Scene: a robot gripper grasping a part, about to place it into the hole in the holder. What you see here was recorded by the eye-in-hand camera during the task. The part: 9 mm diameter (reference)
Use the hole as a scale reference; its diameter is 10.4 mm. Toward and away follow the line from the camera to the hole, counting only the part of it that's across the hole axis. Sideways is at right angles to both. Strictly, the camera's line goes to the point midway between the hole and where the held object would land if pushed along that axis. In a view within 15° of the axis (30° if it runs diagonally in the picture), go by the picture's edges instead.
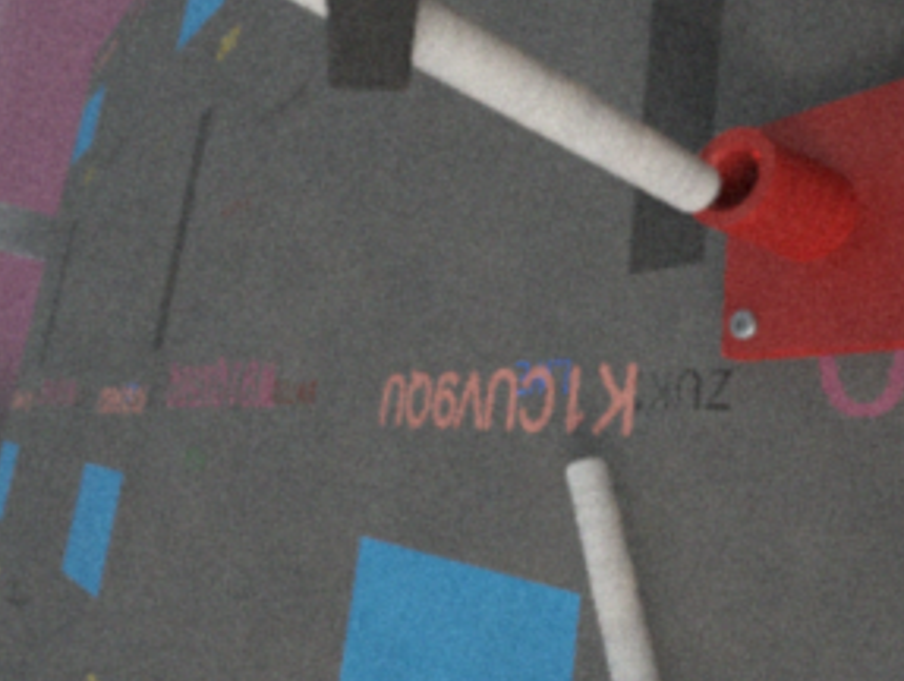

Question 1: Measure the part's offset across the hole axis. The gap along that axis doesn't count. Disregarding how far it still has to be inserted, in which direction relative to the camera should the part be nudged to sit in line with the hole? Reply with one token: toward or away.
toward
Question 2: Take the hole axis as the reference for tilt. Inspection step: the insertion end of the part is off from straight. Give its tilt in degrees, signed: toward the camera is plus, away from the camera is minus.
-6°
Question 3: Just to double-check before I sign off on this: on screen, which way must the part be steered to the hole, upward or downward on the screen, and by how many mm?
Upward, 4 mm
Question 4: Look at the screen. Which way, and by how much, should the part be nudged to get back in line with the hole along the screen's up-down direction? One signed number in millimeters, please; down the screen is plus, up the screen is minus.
-4 mm
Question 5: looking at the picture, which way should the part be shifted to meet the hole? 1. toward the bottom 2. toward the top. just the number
2
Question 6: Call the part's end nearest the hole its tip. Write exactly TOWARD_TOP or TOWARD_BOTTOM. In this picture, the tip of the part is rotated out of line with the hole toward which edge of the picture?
TOWARD_BOTTOM
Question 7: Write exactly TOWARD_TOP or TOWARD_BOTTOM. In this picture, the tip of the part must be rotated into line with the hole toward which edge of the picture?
TOWARD_TOP
